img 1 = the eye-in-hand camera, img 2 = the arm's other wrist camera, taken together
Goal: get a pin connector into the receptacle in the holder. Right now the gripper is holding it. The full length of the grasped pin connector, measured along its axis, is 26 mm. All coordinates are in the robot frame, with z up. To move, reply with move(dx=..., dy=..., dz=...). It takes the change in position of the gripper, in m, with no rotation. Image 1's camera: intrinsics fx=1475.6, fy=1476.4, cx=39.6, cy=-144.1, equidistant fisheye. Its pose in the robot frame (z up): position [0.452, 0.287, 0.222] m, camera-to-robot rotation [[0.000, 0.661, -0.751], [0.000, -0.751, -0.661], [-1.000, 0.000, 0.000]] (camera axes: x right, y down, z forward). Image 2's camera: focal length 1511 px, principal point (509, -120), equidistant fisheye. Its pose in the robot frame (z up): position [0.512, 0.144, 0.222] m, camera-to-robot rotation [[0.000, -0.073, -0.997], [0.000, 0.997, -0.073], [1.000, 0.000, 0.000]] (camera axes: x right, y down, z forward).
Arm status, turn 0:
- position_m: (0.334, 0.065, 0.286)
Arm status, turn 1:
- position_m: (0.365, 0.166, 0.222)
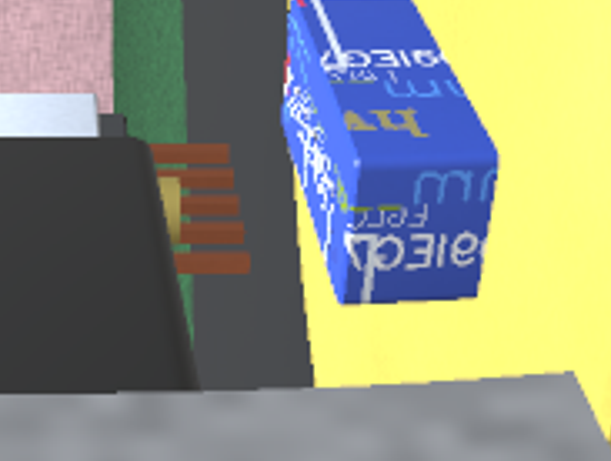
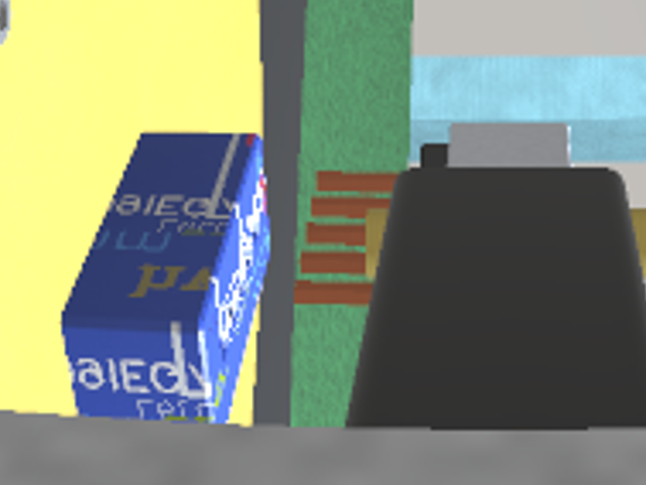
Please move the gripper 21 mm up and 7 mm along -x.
move(dx=-0.007, dy=0.000, dz=0.021)

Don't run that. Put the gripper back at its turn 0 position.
move(dx=-0.031, dy=-0.101, dz=0.064)
